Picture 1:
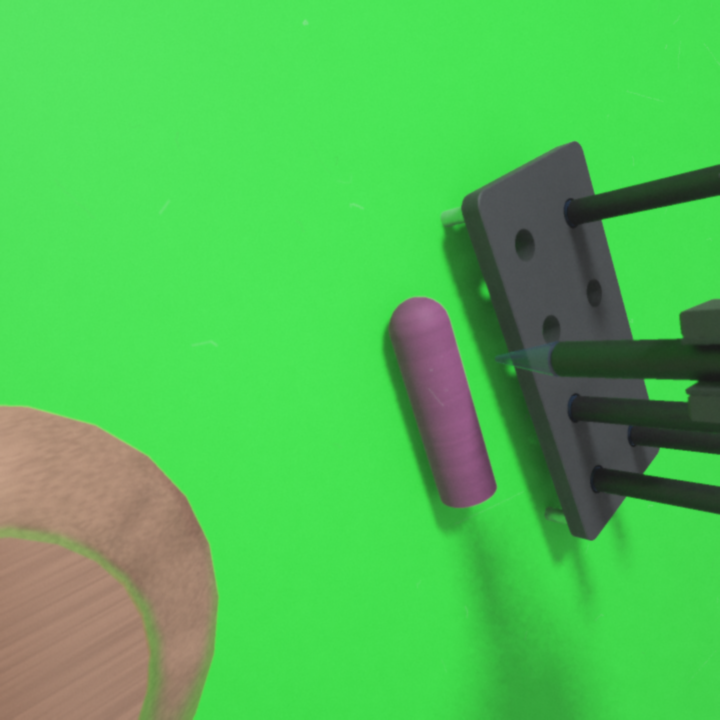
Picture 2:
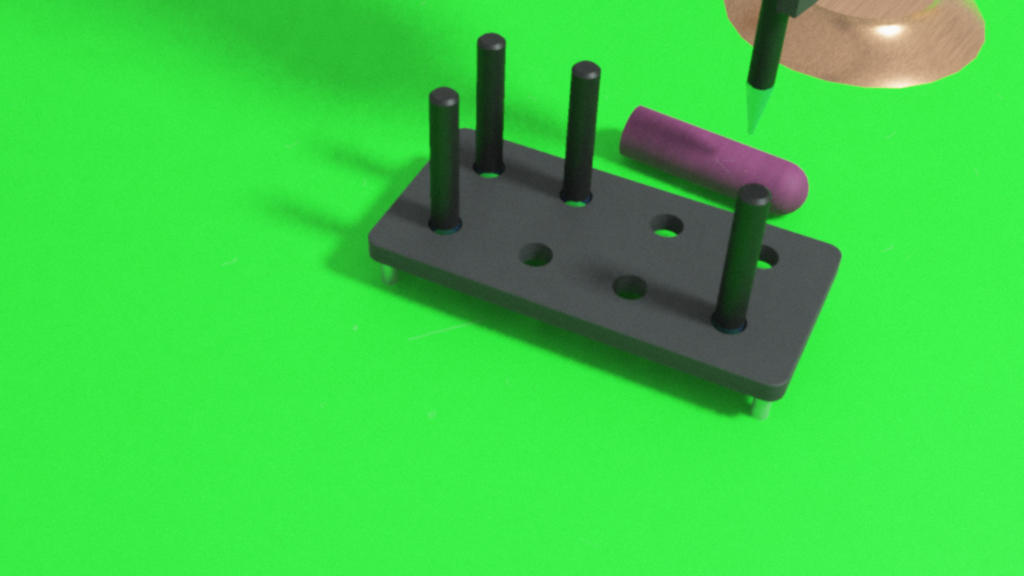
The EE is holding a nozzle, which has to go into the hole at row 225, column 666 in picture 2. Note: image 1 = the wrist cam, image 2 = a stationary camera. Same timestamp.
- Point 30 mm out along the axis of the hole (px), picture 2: x=678, y=144
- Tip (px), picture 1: x=497, y=359
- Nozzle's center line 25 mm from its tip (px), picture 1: x=585, y=359
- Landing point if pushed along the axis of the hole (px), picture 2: x=745, y=159

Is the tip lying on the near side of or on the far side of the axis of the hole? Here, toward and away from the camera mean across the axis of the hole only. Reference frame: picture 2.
Far side
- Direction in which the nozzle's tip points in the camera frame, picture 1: [-0.60, 0.00, 0.80]
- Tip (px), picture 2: x=750, y=133
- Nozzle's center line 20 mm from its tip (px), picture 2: x=761, y=78
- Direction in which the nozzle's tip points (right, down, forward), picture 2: [-0.04, 0.72, 0.70]
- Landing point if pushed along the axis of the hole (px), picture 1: x=466, y=359
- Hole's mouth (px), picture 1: x=551, y=330

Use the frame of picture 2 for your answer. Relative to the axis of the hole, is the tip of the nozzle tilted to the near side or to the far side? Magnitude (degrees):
Near side, 1 degree

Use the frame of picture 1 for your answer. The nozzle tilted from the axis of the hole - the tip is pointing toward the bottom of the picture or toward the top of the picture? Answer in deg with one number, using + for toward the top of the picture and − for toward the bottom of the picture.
0
